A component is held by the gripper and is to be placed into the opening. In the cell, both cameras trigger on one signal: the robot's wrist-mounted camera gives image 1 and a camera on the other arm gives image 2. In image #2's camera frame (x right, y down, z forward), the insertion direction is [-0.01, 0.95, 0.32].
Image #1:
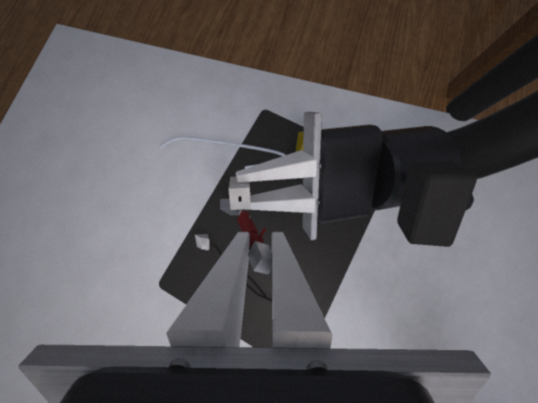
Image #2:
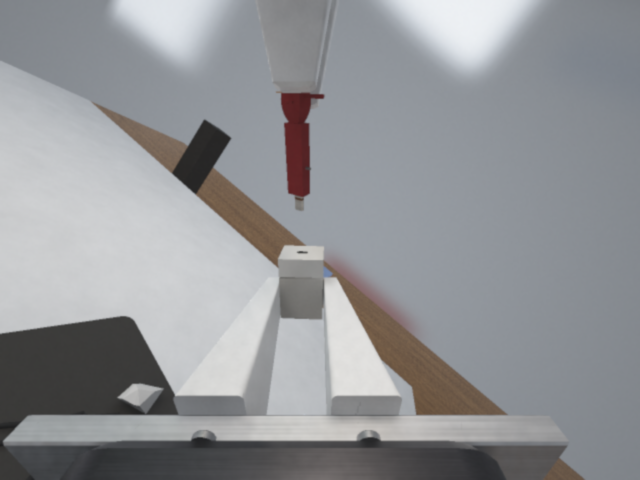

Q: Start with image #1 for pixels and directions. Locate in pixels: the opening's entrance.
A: (239, 199)
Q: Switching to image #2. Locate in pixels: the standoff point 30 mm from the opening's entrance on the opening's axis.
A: (301, 182)
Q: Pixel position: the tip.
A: (299, 209)
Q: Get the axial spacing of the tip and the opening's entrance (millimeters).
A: 19.1
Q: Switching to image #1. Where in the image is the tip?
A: (240, 211)
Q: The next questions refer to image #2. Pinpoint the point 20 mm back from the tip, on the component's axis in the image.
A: (297, 160)
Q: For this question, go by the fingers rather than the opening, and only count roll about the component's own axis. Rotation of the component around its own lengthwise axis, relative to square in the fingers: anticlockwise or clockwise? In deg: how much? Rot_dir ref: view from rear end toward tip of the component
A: Unclear from this view: somewhere between 40° clockwise and 5° anticlockwise. A closer look or another angle would help.
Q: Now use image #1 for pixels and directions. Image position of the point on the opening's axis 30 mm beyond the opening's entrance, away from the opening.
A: (239, 217)
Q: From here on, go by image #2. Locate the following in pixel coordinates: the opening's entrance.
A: (302, 252)
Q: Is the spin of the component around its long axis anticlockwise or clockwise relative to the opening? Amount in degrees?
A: Hard to tell from this view: probably between 65° clockwise and 20° clockwise. I'd look again from closer, or from another side.
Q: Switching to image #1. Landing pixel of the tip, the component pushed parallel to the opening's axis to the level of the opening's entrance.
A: (240, 200)
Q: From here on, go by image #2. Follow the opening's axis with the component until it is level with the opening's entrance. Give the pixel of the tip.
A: (300, 252)
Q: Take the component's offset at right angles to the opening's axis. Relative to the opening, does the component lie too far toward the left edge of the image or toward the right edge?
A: It lies too far toward the left edge.
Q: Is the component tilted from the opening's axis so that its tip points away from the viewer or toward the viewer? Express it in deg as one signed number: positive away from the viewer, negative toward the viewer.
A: +12
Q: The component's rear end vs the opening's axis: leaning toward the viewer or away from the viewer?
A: Toward
